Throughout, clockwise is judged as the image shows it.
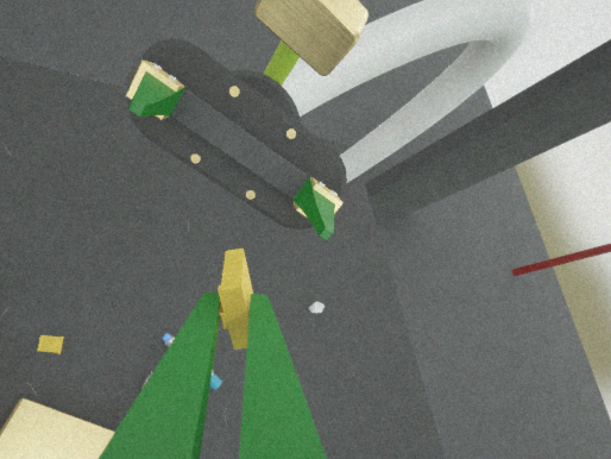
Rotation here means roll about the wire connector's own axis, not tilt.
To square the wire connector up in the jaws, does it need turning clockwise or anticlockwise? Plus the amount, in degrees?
clockwise, 12°
